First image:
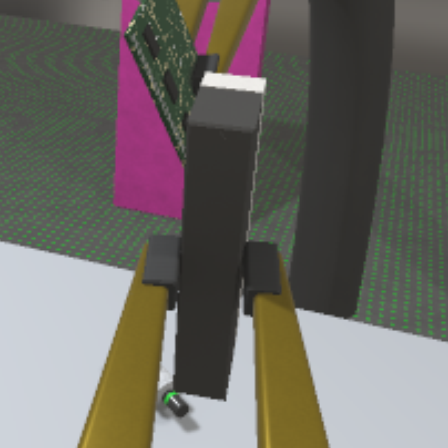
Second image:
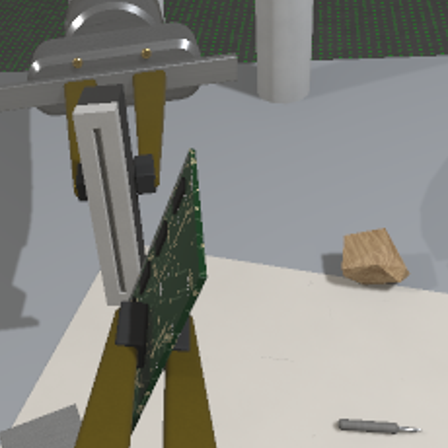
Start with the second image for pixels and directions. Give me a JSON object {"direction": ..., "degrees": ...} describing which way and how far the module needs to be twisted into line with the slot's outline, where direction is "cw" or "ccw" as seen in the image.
{"direction": "ccw", "degrees": 24.5}

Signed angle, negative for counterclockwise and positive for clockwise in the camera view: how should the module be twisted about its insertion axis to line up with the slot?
-24.5°

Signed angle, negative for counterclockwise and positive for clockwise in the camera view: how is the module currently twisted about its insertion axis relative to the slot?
24.5°

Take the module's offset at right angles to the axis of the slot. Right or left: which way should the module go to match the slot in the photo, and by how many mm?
Left, 15.1 mm

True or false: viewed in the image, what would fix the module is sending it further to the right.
False

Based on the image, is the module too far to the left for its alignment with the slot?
No

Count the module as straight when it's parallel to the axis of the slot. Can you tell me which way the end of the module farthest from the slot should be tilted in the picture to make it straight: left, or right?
Left

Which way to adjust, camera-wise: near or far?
Far.

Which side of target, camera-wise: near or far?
Near.

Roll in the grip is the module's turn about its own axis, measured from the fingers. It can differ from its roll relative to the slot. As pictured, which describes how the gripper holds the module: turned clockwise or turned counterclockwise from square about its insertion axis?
It's held turned clockwise from square.

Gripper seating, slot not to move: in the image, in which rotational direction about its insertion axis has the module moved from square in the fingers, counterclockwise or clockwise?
Clockwise

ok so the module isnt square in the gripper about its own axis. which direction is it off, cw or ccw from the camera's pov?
cw
